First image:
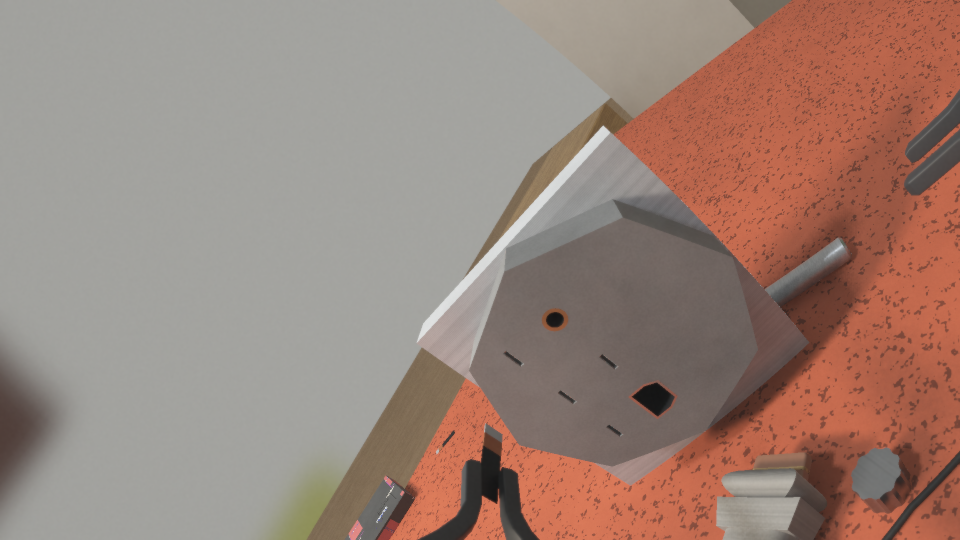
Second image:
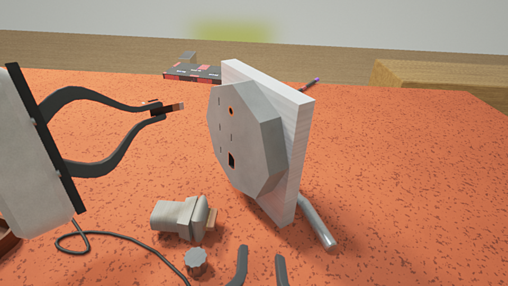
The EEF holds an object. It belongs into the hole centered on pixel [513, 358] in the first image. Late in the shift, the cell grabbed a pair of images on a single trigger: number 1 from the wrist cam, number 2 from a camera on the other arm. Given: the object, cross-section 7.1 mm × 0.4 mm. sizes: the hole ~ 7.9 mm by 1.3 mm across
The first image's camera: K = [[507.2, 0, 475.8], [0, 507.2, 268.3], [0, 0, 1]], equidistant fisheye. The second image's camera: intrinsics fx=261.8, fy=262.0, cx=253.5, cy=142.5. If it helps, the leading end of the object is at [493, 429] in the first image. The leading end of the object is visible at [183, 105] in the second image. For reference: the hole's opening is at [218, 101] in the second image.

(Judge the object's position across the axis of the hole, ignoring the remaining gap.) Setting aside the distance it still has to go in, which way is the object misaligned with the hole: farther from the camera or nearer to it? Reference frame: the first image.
Farther
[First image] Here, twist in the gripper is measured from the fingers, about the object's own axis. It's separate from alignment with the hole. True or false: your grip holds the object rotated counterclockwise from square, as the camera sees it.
False
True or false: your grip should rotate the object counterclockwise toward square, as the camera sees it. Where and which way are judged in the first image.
True
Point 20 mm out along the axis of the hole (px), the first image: [512, 394]
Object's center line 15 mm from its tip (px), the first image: [490, 463]
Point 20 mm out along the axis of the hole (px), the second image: [198, 106]
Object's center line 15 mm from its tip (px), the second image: [166, 109]
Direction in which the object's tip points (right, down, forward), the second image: [0.82, -0.29, 0.49]
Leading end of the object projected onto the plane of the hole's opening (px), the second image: [214, 98]
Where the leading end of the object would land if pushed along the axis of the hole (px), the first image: [498, 374]
